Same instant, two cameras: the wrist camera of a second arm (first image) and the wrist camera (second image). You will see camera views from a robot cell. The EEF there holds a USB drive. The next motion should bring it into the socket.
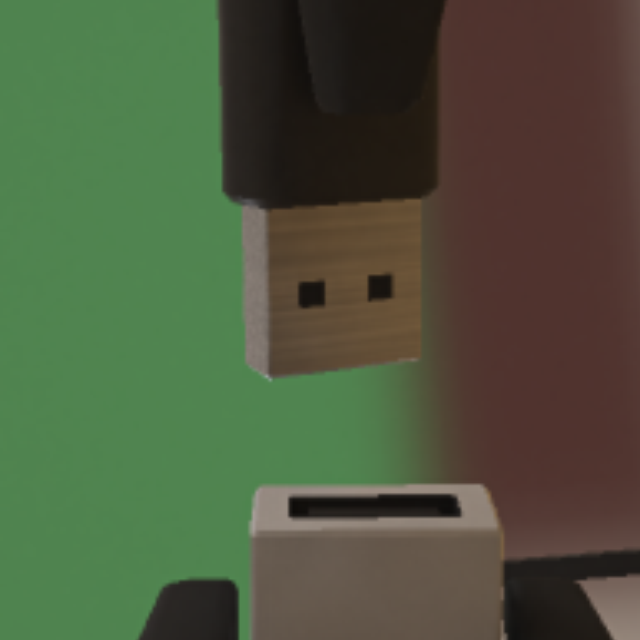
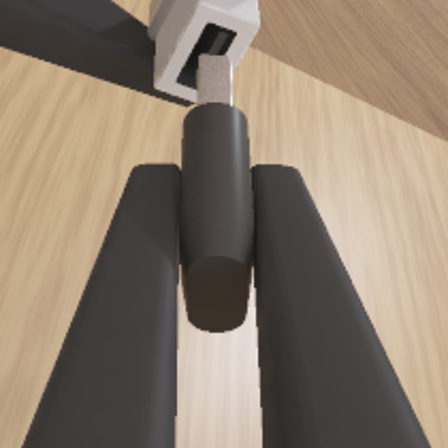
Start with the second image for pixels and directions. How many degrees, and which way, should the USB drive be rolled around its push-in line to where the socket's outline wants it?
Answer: 24° clockwise.
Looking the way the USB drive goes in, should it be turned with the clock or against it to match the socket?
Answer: With it
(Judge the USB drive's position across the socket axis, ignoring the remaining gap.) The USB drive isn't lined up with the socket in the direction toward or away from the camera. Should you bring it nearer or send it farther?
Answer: Farther
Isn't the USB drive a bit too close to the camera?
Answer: Yes
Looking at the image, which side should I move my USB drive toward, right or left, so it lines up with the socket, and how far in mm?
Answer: Left, 1.2 mm
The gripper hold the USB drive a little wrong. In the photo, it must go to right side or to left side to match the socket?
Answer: Left side
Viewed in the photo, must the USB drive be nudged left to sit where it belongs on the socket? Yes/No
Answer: Yes
